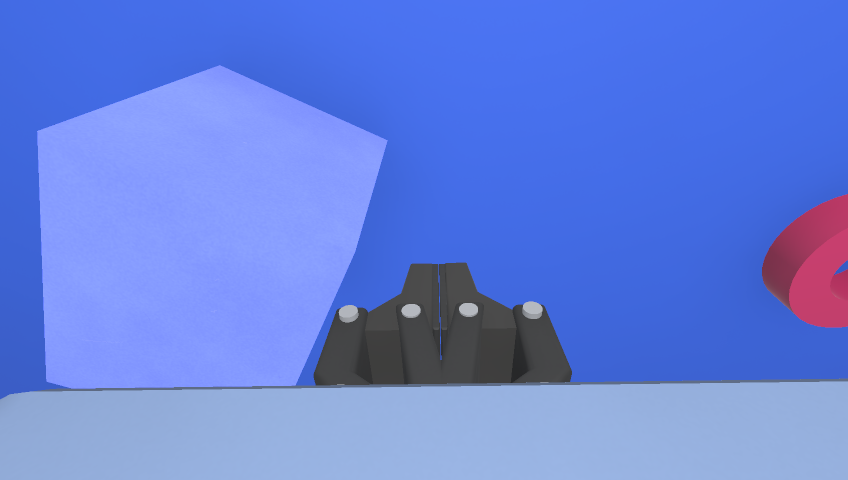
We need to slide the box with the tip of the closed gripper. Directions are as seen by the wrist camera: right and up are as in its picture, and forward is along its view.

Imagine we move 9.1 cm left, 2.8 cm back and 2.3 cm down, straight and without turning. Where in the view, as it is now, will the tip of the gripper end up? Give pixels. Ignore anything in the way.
(56, 400)

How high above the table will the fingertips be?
11.6 cm

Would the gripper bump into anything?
Yes
